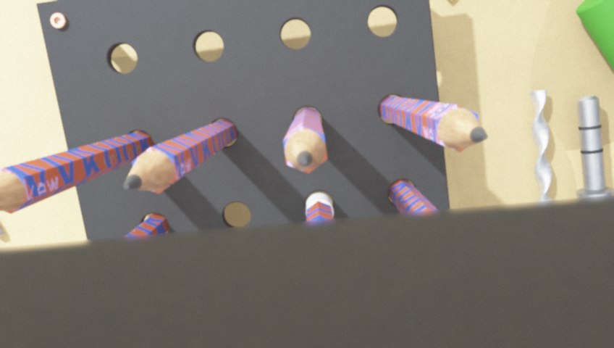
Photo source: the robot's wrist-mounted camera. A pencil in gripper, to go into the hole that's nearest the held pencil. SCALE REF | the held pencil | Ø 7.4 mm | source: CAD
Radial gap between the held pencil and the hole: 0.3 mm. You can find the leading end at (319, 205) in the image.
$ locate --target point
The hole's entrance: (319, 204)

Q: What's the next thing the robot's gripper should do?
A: It's lined up and straight, so slide it straight in.
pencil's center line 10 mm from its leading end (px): (319, 213)
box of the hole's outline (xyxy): [305, 191, 333, 218]
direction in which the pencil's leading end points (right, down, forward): [0.00, -0.18, 0.98]
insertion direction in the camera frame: [0.00, -0.16, 0.99]
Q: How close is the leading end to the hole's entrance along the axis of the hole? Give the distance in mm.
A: Unclear from nearly end-on: about 0 to 11 mm. A look from the side would settle it.
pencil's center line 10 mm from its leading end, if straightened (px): (319, 213)
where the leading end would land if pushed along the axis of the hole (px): (319, 204)
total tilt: 0.7°
